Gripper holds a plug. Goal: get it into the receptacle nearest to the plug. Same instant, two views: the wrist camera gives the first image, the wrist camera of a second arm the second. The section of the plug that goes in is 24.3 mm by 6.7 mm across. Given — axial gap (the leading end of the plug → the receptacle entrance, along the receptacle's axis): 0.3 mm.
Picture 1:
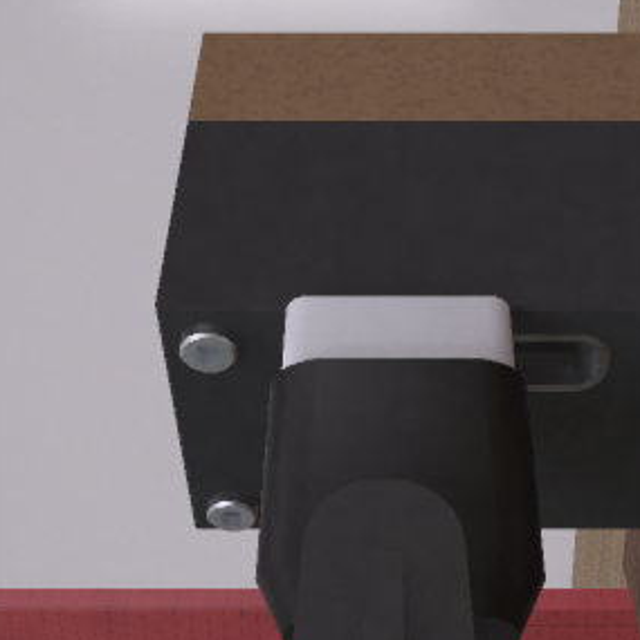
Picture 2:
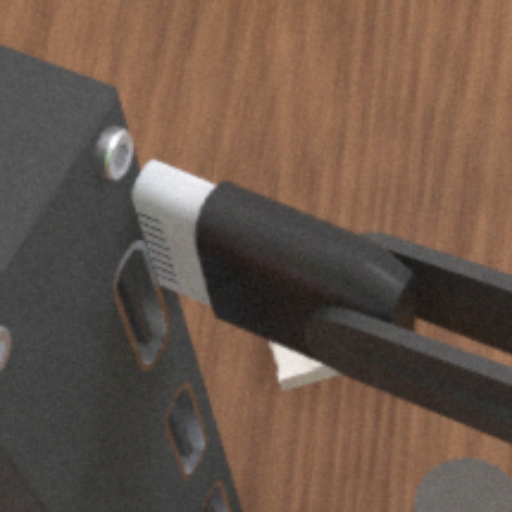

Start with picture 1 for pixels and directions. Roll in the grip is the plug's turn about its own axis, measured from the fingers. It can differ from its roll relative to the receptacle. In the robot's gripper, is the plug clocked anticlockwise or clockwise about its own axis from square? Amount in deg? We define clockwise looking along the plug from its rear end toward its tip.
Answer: 0 degrees

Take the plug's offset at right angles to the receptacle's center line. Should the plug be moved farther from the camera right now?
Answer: Yes

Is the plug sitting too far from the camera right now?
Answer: No

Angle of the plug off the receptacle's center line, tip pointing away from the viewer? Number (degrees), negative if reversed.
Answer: -2

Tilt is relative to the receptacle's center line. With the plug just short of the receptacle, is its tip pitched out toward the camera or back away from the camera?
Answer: Out toward the camera

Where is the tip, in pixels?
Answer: (397, 315)

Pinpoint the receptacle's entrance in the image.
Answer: (488, 363)

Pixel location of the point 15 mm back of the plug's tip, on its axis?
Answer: (399, 424)

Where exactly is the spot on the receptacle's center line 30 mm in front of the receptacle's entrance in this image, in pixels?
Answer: (506, 589)

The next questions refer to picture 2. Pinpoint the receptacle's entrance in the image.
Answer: (143, 309)

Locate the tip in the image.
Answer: (157, 225)

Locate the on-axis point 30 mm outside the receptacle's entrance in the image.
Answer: (325, 381)

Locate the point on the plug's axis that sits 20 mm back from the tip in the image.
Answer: (280, 278)

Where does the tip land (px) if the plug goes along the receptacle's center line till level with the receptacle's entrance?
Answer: (155, 225)

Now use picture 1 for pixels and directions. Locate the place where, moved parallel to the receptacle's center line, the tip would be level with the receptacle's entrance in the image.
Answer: (397, 313)

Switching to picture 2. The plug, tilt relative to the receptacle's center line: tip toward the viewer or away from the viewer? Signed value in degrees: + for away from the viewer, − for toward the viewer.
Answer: 1
